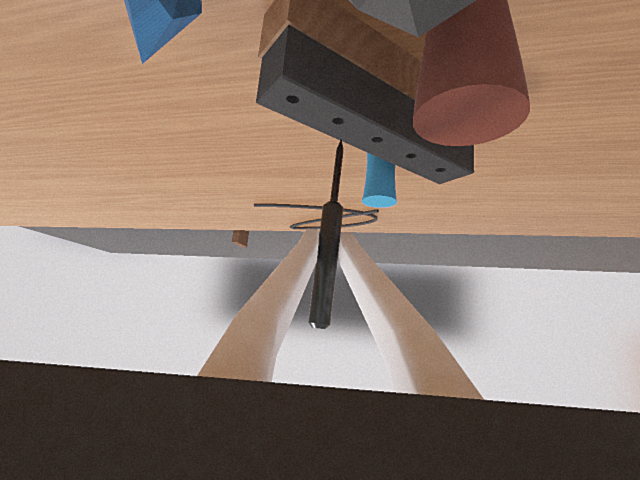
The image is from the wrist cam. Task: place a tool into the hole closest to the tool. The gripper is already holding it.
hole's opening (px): (338, 121)
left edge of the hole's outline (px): (332, 120)
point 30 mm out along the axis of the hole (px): (334, 174)
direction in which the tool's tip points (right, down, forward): [0.12, -0.96, 0.24]
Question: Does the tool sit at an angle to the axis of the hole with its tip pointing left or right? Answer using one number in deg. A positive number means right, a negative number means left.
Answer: 2
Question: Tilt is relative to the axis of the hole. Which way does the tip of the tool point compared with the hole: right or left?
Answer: Right
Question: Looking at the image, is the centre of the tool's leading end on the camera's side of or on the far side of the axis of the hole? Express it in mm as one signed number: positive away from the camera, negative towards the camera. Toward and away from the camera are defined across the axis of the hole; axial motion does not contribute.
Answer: -1.7
